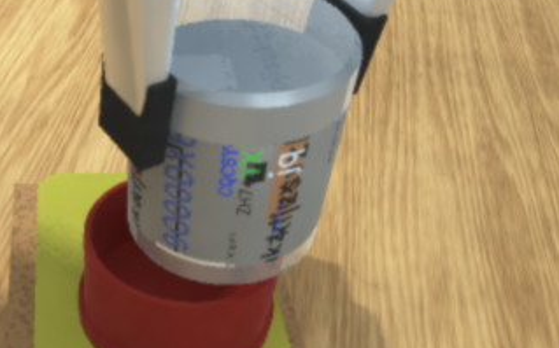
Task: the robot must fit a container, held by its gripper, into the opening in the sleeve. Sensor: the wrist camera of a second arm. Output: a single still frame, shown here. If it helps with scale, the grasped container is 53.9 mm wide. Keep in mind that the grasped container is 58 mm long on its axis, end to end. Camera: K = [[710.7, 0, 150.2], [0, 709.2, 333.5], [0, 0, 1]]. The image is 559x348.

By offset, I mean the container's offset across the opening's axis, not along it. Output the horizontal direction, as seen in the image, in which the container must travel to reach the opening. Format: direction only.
left
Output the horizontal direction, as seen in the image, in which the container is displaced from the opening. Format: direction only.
right
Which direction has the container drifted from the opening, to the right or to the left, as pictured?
It has drifted to the right.
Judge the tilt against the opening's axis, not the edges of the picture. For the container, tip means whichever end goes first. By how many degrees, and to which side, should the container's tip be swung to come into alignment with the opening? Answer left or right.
3 degrees, left
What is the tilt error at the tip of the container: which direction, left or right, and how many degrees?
Right, 3°
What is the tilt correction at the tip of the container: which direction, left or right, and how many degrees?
Left, 3°
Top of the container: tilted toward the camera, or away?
Toward
